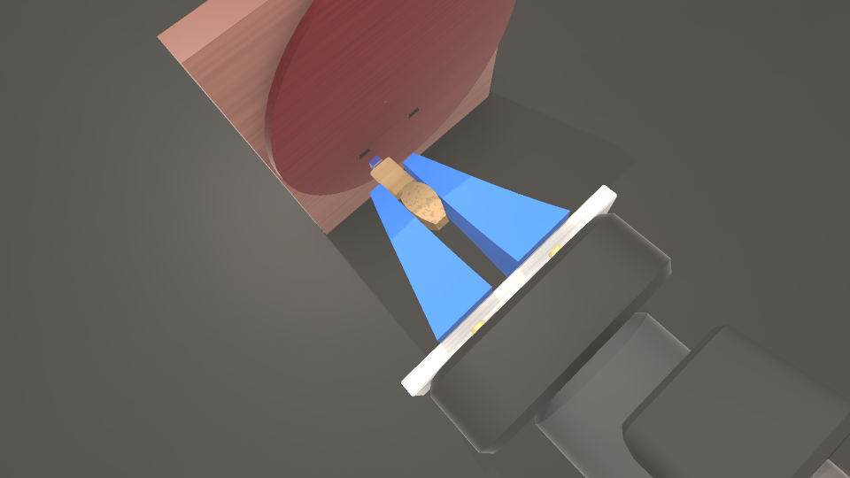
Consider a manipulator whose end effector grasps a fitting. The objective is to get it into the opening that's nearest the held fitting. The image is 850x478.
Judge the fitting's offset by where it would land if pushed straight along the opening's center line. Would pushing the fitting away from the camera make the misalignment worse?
Yes
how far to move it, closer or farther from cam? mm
closer, 5.5 mm
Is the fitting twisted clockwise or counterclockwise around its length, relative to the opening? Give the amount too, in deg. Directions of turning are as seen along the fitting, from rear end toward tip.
Can't tell exactly from this view: somewhere between 19 degrees clockwise and 16 degrees counterclockwise. A closer look or another angle would help.
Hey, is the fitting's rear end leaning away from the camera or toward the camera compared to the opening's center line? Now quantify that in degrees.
toward, 19 degrees
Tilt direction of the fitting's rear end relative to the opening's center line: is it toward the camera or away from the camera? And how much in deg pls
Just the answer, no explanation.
toward, 19 degrees
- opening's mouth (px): (364, 153)
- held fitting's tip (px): (373, 160)
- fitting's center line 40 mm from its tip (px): (435, 216)
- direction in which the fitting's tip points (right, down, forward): [-0.61, -0.59, 0.53]
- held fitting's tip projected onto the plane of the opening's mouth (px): (369, 156)
